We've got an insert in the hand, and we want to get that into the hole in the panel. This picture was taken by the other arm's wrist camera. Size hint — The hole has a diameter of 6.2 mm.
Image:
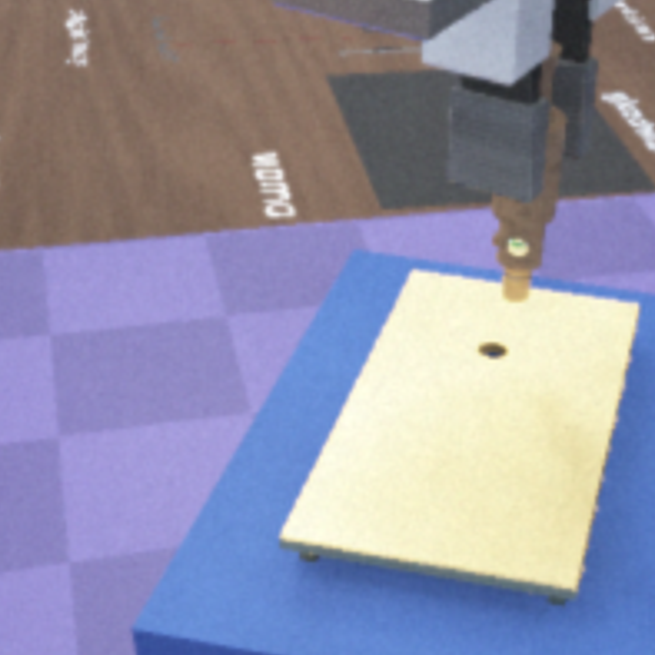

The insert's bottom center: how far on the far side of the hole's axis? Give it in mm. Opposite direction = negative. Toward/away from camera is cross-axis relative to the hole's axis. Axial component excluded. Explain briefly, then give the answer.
Bottom at (515, 295), hole at (493, 350)
Gap along the axis ≈ 12.9 mm
Pushed straight in, it lands at (511, 350)
Its miss has a component of 0.8 px to the far side
Scale that way ≈ 2.71 px/mm
Offset = 0.8 / 2.71 = 0.3 mm
=> 0.3

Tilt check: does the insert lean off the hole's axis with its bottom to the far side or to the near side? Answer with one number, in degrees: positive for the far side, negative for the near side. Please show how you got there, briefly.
Bottom at (515, 295)
10 mm back along its center line: (519, 251)
If it were straight, that would be at (518, 250)
The difference has a component of 1.5 px to the near side
At about 2.56 px/mm, that's 1.5 / 2.56 = 0.6 mm
Its top leans asin(0.6 / 10) = 3° that way, so its bottom points to the far side
=> 3
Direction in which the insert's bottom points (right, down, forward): [-0.08, 0.73, 0.67]
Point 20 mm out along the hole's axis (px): (498, 262)
